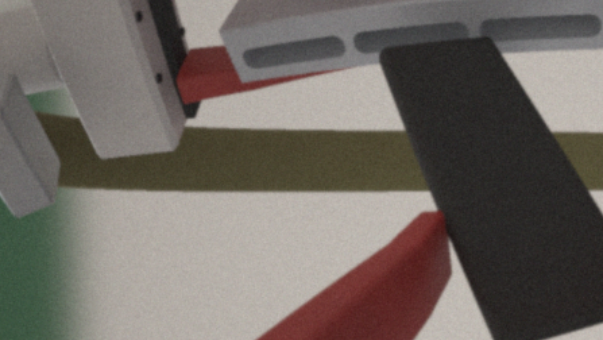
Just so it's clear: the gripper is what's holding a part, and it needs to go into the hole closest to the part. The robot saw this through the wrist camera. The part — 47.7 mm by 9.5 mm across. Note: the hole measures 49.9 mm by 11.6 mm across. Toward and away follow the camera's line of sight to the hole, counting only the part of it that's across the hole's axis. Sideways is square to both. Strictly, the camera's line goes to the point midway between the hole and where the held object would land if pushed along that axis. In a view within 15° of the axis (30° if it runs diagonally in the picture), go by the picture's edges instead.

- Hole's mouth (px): (410, 37)
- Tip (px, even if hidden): (436, 50)
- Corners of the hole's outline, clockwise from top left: (350, 33), (467, 20), (470, 43), (357, 54)
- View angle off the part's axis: 36°
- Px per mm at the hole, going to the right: 2.4
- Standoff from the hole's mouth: 9.9 mm
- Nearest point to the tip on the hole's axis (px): (406, 51)
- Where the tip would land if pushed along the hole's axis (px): (440, 36)
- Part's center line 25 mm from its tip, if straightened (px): (427, 89)
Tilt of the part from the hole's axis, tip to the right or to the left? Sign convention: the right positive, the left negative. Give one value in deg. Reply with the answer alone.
-22
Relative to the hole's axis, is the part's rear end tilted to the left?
No
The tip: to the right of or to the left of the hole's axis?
Right
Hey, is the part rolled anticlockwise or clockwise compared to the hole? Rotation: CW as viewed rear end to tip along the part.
Clockwise
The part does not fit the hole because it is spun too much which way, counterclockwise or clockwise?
clockwise
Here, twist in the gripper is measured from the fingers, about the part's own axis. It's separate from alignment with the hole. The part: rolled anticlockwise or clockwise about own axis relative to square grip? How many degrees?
15° clockwise
